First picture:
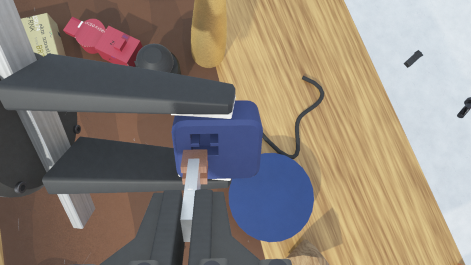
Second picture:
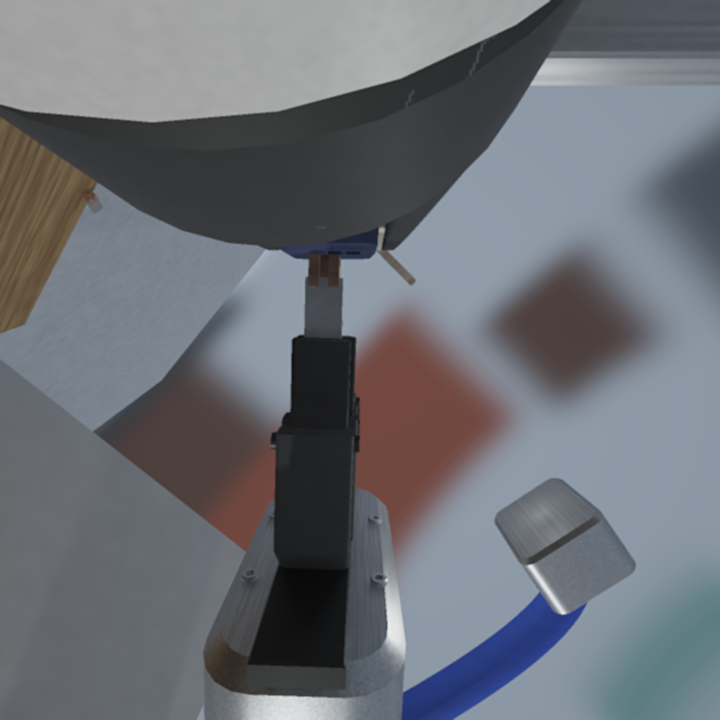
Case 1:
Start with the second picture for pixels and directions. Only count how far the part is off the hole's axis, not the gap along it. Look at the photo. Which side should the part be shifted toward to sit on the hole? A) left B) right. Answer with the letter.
B
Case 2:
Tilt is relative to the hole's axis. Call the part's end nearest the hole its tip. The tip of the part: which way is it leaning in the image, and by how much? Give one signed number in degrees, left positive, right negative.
-2°
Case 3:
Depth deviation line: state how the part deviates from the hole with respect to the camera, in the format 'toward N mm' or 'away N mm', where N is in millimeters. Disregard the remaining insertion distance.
toward 3.2 mm
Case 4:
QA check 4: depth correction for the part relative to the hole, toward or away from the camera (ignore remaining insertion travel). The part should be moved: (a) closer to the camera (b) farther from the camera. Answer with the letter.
b
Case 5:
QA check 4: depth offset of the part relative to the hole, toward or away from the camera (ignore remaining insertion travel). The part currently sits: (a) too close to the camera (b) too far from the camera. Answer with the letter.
a
